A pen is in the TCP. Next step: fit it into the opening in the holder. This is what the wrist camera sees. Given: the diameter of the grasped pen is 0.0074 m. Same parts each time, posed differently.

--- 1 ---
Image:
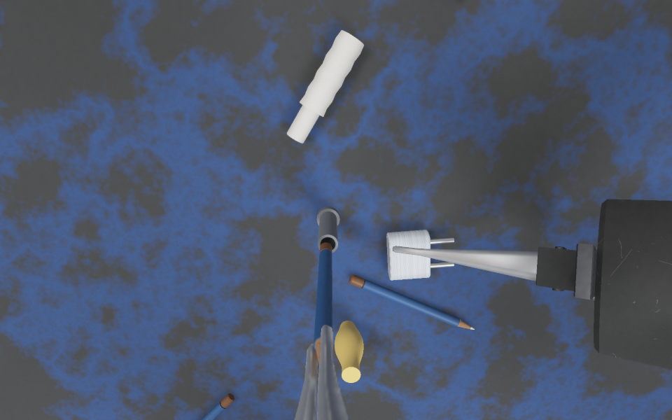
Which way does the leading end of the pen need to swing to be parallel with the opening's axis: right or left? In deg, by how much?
0°
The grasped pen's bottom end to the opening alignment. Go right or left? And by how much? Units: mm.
1 mm right
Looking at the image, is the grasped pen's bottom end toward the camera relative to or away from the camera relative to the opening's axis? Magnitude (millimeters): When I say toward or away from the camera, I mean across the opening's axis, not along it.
2 mm away
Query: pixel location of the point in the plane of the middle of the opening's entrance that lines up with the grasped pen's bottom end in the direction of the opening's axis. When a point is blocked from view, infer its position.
[326, 247]
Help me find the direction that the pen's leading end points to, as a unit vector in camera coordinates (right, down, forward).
[0.00, -0.29, 0.96]

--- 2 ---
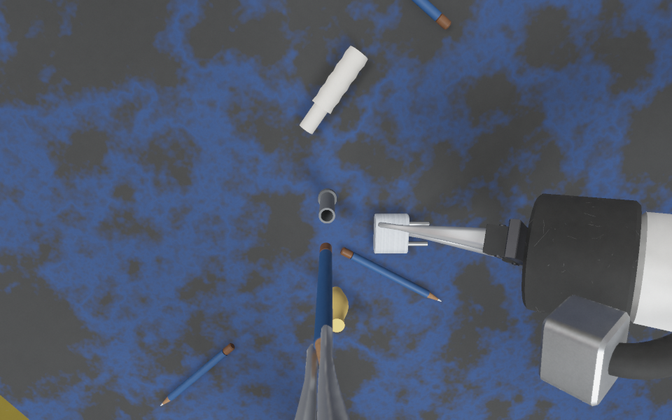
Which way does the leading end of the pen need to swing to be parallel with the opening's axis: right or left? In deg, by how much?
0°
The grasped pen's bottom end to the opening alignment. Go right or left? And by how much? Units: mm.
0 mm
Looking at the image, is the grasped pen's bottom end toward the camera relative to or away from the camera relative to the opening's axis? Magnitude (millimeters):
0 mm
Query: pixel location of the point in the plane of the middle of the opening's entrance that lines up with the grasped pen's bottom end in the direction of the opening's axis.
[326, 215]
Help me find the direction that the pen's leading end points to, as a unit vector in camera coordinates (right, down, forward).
[0.00, -0.29, 0.96]

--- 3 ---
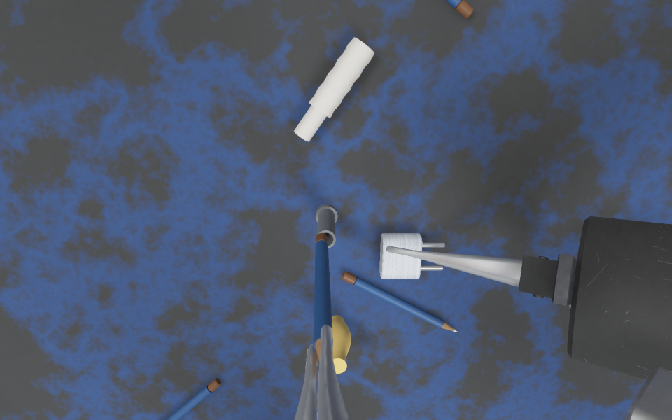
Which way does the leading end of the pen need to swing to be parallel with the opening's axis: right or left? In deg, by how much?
2° right
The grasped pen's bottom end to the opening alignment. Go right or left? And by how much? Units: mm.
3 mm right
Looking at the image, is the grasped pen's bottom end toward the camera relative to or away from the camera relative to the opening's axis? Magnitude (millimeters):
6 mm toward
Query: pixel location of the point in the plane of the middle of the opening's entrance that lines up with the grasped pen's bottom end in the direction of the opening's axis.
[322, 230]
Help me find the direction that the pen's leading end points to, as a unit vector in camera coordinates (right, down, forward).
[-0.03, -0.35, 0.93]
